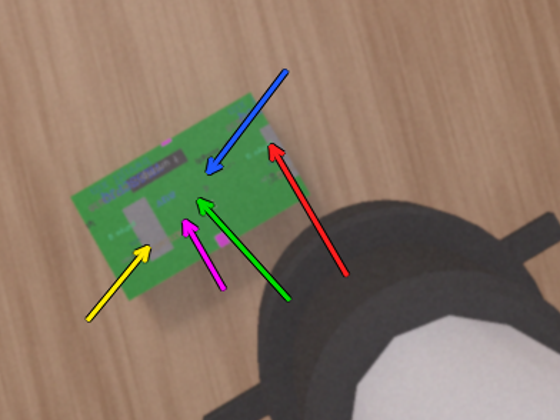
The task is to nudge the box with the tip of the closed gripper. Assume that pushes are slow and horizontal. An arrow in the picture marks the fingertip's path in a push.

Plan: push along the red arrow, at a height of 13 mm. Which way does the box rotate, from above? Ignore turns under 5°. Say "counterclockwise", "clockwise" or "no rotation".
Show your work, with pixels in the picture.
The push goes from (346, 274) to (271, 146).
In the picture, it goes mostly up.
The center of mass is at (192, 194).
The push's line passes right of the center of mass.
Pushing up, right of the center of mass, turns it counterclockwise.
Answer: counterclockwise
